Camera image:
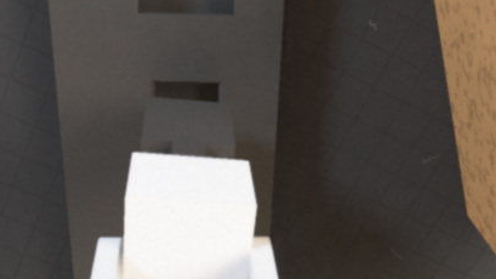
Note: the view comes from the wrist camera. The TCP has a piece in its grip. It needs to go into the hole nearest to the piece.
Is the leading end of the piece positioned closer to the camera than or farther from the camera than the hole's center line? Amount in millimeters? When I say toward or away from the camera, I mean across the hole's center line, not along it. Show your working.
Leading end at (185, 127), hole at (186, 115)
Gap along the axis ≈ 8.7 mm
Pushed straight in, it lands at (185, 117)
Its miss has a component of 1.8 px farther from the camera
Scale that way ≈ 3.18 px/mm
Offset = 1.8 / 3.18 = 0.6 mm
Answer: Farther, 0.6 mm
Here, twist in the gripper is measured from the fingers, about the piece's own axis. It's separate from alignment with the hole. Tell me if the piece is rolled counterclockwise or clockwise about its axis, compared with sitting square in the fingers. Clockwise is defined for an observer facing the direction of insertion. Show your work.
Across its leading end, its midline runs from (162, 125) to (207, 129)
Square in the fingers, that would run from (162, 127) to (208, 127)
So it's rolled about 4° clockwise
Answer: Clockwise
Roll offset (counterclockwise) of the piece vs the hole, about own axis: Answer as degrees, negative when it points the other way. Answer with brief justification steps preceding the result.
Across its leading end, its midline runs from (162, 125) to (207, 129)
Matched to the hole, that would run from (162, 127) to (208, 127)
So it's rolled about 4° clockwise
Answer: -4
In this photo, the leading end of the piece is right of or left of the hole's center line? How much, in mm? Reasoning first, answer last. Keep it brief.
Leading end at (185, 127), hole at (186, 115)
Gap along the axis ≈ 8.7 mm
Pushed straight in, it lands at (185, 117)
Its miss has a component of 1.5 px left
Scale that way ≈ 3.33 px/mm
Offset = 1.5 / 3.33 = 0.5 mm
Answer: Left, 0.5 mm
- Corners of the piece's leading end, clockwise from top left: (164, 103), (209, 107), (206, 150), (161, 146)
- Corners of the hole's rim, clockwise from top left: (154, 83), (219, 84), (218, 145), (155, 145)
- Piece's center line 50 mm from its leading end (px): (185, 202)
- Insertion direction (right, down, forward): [-0.08, -0.50, 0.86]
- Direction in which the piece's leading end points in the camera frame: [-0.08, -0.50, 0.86]
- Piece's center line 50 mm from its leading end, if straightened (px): (186, 202)
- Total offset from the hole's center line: 0.7 mm
